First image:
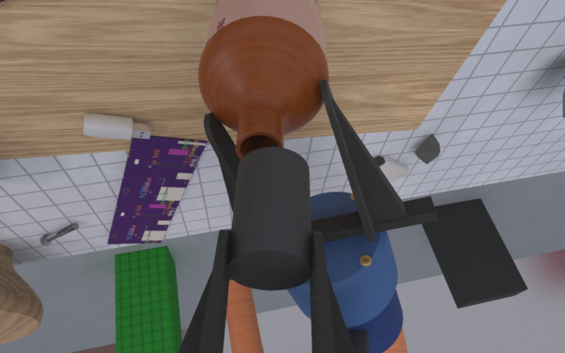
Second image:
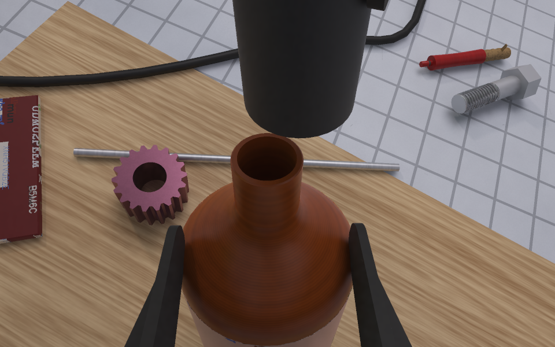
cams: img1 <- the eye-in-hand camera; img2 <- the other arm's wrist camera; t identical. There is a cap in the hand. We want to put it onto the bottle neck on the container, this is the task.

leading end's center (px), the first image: [273, 170]
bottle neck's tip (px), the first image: [259, 150]
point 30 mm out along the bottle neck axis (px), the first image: [254, 234]
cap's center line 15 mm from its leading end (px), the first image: [271, 218]
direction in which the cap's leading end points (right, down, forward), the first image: [0.01, -0.77, 0.64]
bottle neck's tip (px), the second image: [267, 157]
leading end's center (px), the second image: [298, 98]
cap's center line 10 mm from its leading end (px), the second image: [300, 48]
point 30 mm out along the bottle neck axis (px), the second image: [266, 4]
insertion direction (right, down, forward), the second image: [-0.02, 0.64, 0.76]
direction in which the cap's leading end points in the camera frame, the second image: [0.01, 0.59, 0.81]
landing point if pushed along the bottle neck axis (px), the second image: [295, 148]
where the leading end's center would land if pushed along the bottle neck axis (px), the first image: [274, 139]

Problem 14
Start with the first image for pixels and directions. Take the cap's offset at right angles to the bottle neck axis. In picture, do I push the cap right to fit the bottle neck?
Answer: No

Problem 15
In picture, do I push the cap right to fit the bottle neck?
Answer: No

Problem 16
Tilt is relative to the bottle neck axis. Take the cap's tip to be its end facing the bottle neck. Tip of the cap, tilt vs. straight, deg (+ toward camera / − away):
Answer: 4°

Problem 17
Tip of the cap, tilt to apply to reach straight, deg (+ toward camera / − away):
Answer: -4°

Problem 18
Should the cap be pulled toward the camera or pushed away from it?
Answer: pushed

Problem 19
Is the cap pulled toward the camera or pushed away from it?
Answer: pulled

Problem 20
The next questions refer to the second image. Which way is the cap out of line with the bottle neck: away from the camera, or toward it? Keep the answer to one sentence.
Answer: It is out of line away from the camera.

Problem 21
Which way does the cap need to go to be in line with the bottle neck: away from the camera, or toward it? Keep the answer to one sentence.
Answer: It needs to go toward the camera.
